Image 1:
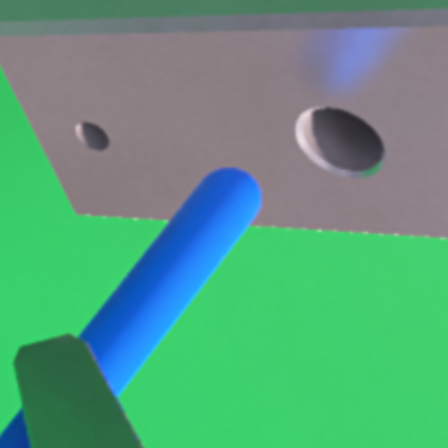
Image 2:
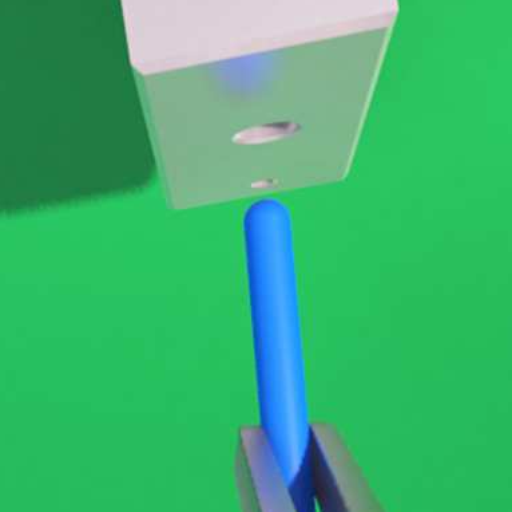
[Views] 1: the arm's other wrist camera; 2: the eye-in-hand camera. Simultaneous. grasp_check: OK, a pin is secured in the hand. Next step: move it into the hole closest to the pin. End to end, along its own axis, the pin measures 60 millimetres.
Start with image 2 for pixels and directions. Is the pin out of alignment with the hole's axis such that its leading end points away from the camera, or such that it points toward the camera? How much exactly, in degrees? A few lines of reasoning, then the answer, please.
If it were straight, the pin would be seen about 78° from end-on
It's seen about 76° from end-on
Its back end leans 78 - 76 = 2° toward the camera, so its leading end points away from the camera
=> 2° away

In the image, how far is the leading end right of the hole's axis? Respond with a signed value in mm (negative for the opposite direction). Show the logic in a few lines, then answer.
Leading end at (264, 200), hole at (267, 132)
Gap along the axis ≈ 5.7 mm
Pushed straight in, it lands at (256, 146)
Its miss has a component of 13.3 px left
Scale that way ≈ 10.15 px/mm
Offset = 13.3 / 10.15 = 1.3 mm
=> -1.3

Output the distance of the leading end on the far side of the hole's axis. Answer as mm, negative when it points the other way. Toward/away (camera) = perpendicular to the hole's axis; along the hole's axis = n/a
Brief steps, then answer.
Image 2: leading end at (264, 200), hole at (267, 132)
Image 1: leading end at (242, 179), hole at (340, 142)
Let g be the gap along the axis, d the offset away from image 2's camera, and s the offset to the right in image 2
s ≈ -1.3 mm
In image 2 it looks 6.7 mm out along the axis: 0.97 g + 0.25 d = 6.7
In image 1 it looks -4.2 mm across the axis (right is positive): -0.7 d + 0.72 s = -4.2
Solving: g = 5.7 mm, d = 4.7 mm
=> 4.7

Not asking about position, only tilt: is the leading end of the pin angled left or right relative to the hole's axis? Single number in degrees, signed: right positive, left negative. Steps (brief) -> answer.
Leading end at (264, 200)
20 mm back along its center line: (281, 391)
If it were straight, that would be at (294, 390)
The difference has a component of 13.4 px left
At about 10.14 px/mm, that's 13.4 / 10.14 = 1.3 mm
Its back end leans asin(1.3 / 20) = 4° that way, so its leading end points right
=> 4

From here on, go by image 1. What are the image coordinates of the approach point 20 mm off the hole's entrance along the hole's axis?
(207, 326)

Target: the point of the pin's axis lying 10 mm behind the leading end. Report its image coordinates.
(177, 262)

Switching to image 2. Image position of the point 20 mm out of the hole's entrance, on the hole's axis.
(298, 328)

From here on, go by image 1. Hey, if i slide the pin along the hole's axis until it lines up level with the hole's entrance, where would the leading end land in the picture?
(279, 130)
